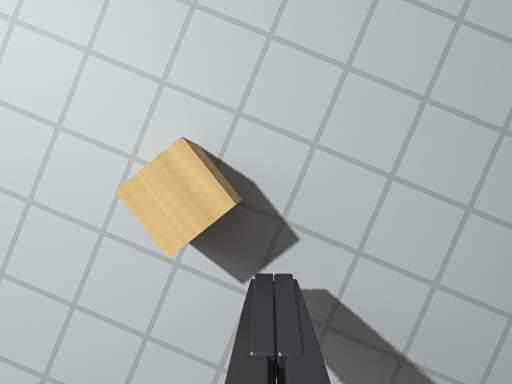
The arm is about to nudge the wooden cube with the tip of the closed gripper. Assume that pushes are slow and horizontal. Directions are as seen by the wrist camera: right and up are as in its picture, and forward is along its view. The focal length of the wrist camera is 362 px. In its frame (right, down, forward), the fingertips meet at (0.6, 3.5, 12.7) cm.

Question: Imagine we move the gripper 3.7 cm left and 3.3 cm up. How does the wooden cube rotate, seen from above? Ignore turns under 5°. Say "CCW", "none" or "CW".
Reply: CW

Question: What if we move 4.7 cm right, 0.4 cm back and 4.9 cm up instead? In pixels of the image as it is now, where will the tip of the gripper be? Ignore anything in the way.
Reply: (411, 152)

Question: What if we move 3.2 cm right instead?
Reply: (363, 292)
